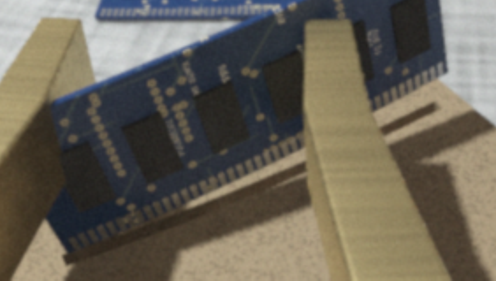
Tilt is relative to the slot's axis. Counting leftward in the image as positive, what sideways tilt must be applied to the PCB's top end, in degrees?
-8.8°
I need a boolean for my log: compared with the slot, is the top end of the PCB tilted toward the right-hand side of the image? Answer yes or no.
no
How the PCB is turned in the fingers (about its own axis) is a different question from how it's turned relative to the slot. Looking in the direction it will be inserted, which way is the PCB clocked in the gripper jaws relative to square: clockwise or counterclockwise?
Counterclockwise
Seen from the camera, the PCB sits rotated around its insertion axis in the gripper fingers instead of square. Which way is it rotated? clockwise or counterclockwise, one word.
counterclockwise
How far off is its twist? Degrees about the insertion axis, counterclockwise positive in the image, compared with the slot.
-3.1
